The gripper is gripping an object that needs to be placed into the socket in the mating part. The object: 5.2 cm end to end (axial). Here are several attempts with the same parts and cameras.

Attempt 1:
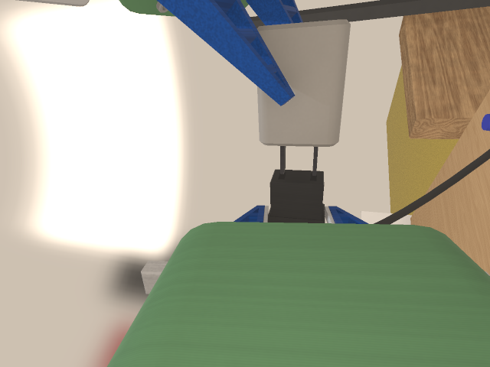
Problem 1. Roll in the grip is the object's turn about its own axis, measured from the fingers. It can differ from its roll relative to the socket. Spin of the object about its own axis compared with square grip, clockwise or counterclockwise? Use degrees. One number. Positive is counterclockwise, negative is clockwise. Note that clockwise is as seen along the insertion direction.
15
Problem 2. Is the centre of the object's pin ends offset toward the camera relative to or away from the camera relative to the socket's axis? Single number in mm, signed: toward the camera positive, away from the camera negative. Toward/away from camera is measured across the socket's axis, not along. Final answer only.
0
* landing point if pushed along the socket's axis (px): [298, 176]

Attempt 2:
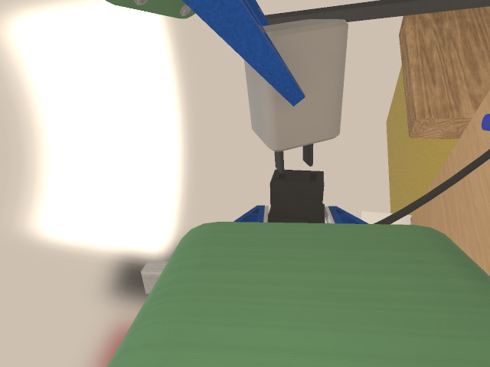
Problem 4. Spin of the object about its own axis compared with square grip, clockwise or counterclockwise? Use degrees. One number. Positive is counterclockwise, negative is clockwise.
25
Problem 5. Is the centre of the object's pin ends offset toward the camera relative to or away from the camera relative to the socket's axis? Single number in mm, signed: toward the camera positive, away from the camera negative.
-4
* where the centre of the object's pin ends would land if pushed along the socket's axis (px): [293, 172]

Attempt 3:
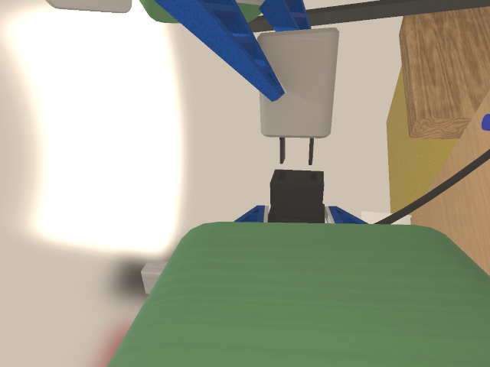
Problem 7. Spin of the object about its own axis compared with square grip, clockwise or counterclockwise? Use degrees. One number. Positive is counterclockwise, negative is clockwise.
21
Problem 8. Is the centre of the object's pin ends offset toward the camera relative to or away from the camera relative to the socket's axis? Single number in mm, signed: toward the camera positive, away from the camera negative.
-13
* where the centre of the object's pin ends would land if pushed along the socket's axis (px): [296, 163]

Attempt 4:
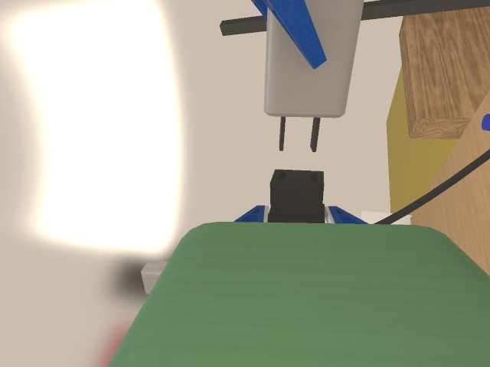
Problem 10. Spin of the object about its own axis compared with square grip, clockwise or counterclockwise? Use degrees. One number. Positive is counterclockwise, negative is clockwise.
0
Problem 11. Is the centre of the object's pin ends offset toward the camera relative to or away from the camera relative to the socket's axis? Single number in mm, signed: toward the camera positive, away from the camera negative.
-2
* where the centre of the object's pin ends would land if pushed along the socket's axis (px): [296, 174]

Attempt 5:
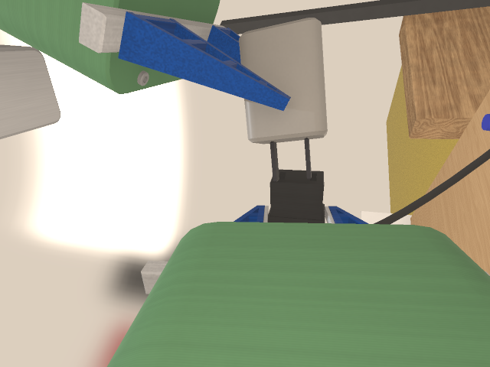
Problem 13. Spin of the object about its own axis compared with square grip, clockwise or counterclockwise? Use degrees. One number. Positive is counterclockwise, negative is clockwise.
1
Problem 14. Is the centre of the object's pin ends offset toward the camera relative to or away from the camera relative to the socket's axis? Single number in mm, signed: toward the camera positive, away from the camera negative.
7
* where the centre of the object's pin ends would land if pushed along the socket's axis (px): [292, 184]

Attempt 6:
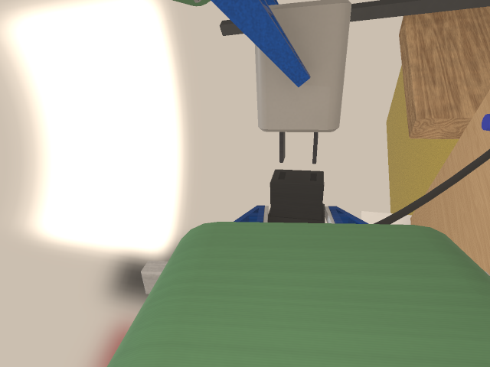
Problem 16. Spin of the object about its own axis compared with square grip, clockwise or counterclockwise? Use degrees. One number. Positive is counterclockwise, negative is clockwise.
0
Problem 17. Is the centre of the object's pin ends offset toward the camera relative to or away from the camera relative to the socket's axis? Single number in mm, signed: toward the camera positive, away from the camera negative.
0
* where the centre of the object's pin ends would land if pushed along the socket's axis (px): [297, 176]

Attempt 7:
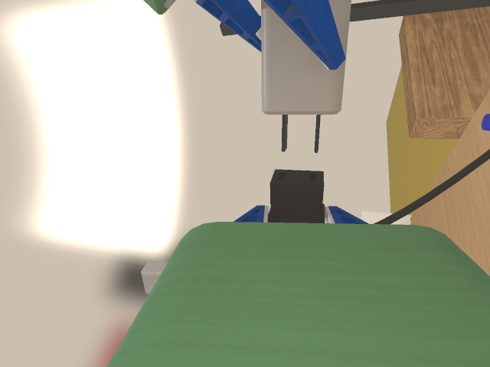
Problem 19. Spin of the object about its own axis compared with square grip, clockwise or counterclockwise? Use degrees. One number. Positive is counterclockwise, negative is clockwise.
-28
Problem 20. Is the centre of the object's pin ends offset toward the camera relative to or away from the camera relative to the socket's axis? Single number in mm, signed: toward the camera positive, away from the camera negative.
-3
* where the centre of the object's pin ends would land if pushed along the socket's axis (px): [299, 173]

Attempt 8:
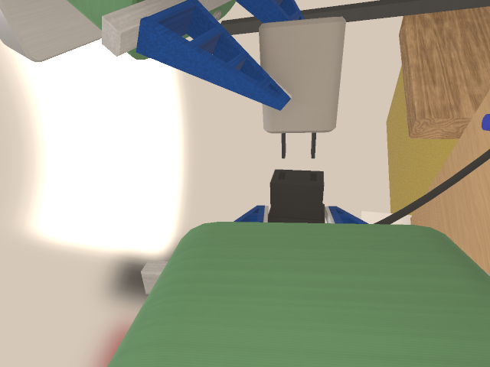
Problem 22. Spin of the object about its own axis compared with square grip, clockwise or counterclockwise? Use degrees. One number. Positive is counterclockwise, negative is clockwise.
22
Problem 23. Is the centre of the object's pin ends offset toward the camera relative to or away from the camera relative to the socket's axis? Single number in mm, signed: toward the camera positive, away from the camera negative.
-12
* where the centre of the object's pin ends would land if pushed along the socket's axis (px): [297, 164]
